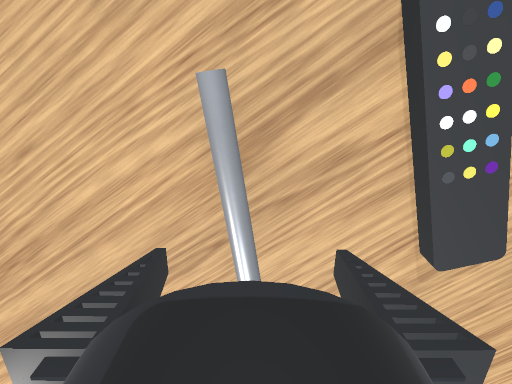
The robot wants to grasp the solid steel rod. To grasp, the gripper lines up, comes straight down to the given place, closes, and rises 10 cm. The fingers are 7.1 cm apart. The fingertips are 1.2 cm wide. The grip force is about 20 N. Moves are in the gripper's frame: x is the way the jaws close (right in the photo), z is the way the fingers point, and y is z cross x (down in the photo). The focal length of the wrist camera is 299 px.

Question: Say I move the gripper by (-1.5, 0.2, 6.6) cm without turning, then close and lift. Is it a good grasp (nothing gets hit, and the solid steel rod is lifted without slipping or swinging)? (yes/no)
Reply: yes

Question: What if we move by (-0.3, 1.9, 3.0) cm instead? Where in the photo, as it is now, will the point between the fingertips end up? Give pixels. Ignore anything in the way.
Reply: (246, 259)

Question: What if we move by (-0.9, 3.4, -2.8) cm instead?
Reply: (225, 380)

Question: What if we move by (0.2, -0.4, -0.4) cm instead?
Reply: (255, 257)

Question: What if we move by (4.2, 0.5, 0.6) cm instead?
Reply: (343, 264)
